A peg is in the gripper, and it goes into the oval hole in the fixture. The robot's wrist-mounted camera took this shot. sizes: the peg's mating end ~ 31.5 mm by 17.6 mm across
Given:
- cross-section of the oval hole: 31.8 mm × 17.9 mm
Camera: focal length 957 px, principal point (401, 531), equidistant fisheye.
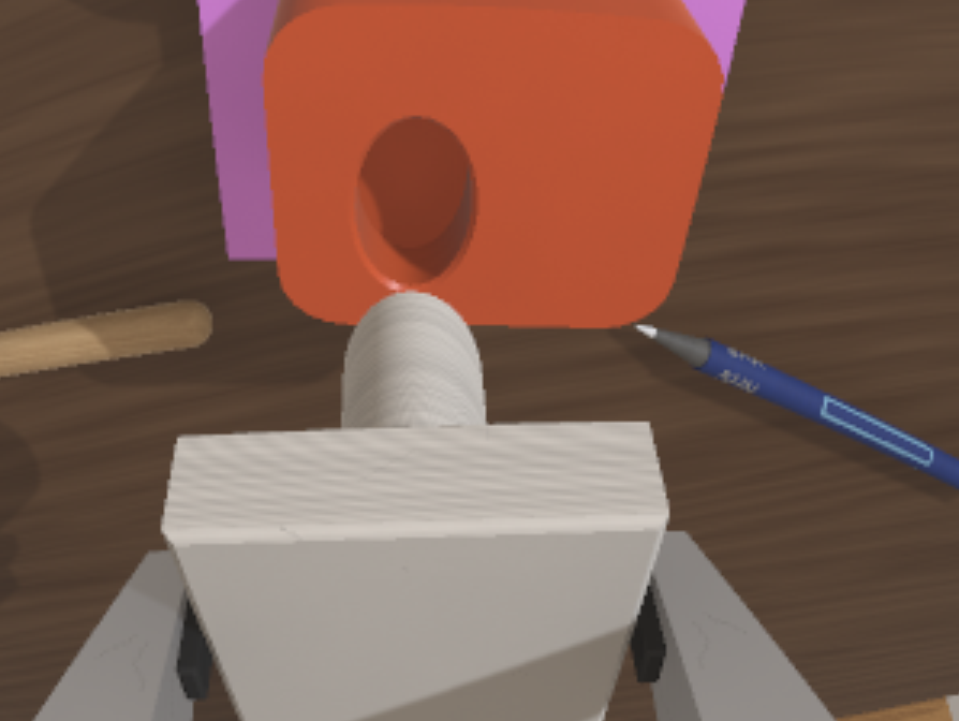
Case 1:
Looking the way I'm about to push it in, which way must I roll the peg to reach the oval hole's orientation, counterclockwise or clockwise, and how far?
Clockwise, 3°.
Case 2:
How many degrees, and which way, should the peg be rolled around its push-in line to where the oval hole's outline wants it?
3° clockwise.
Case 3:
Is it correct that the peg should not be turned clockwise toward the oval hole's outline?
No
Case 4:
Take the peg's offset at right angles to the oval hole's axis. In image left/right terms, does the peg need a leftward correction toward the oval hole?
No
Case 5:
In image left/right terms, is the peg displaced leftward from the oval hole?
Yes
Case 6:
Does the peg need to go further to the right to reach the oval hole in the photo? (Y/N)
Y
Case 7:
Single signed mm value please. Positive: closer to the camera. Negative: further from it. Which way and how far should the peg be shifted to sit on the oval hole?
2
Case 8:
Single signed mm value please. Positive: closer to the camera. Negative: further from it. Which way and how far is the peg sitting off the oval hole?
-2
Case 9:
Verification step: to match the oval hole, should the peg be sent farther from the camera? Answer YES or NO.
NO
